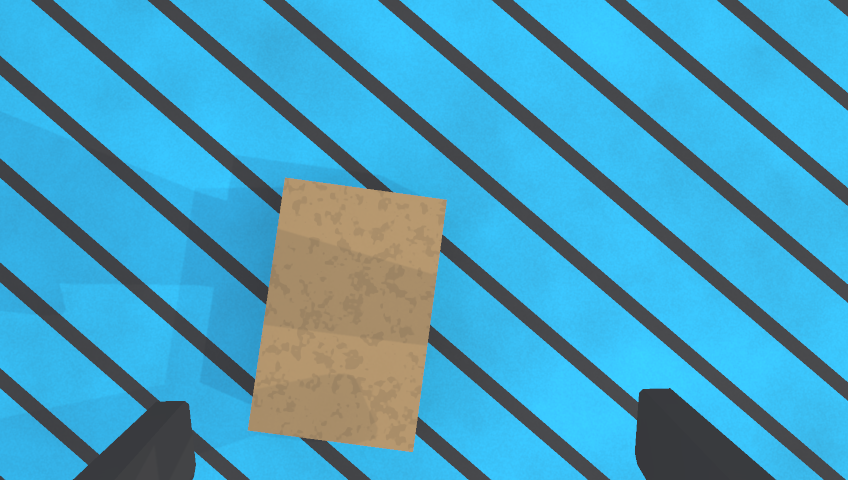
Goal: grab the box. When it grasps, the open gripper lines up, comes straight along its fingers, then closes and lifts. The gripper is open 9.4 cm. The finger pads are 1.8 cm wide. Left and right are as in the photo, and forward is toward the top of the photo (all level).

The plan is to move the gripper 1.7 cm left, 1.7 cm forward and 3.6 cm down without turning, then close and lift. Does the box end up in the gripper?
No
